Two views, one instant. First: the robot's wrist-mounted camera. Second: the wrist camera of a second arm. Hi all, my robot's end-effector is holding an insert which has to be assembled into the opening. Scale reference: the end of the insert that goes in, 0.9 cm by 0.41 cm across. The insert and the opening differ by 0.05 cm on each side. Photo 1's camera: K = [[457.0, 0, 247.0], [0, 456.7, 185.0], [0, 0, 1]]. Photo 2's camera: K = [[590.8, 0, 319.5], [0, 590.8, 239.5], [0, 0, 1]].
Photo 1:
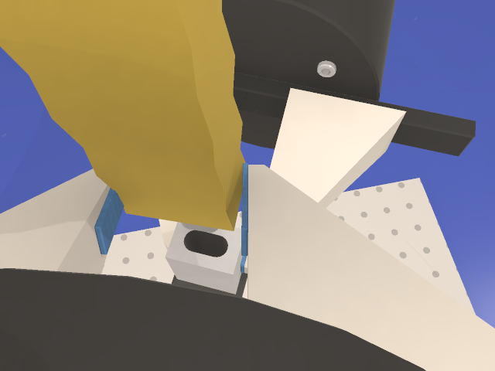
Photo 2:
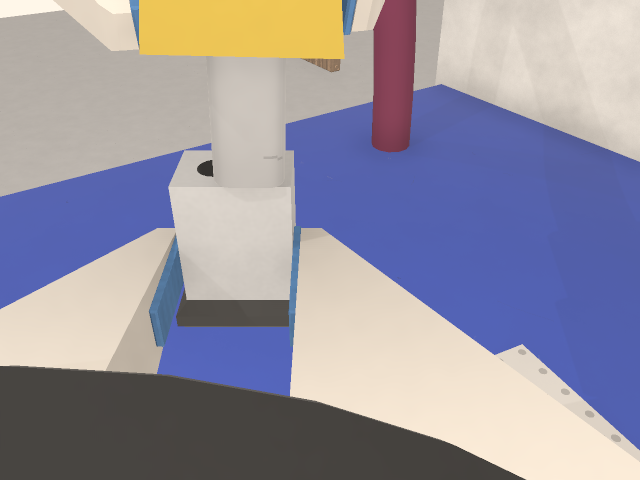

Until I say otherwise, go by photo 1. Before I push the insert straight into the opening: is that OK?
No. Swing the insert's tail end 3° right, pivoting on its leading end. Twist it 4° clockwise, as seen from its tail end. Move the insert 0.0049 m to the near side. Then slide it straight in.
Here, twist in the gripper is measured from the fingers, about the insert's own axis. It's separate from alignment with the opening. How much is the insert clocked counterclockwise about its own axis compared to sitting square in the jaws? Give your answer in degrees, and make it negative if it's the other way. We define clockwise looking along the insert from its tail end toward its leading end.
-11
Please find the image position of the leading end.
(200, 222)
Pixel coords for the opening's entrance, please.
(205, 243)
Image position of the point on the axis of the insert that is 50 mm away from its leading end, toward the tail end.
(143, 82)
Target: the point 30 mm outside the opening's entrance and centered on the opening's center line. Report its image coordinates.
(189, 182)
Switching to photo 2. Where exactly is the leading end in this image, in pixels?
(249, 180)
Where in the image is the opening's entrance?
(234, 167)
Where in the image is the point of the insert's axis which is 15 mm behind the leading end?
(246, 62)
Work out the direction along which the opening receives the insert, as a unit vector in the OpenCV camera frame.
[0.00, 0.83, 0.56]
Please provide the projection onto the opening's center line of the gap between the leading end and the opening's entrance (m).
0.0003 m
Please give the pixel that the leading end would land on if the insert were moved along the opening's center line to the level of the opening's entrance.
(249, 183)
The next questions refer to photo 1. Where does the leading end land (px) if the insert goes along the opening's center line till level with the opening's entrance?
(201, 223)
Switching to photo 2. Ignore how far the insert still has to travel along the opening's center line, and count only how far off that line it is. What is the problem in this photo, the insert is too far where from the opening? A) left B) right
B
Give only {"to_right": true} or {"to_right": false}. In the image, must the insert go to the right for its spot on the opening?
{"to_right": false}
